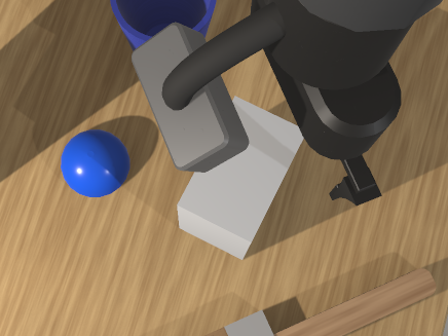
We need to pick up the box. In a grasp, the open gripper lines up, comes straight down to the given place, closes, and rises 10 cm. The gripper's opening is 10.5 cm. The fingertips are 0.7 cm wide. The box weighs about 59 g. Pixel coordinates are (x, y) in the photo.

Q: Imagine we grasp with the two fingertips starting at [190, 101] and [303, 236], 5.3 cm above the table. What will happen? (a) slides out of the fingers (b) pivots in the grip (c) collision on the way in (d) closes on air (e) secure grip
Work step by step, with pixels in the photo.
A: Way in: clear.
The fingers overlap it by 1.7 cm from their tips.
Width at the pads: 5.3 cm
Once gripped, the pads press on it about 25° from head-on.
Weight: about 59 g
Center of mass: [238, 182], 0.6 cm horizontally from the middle of where it's gripped
The pads can hold that.
Answer: e
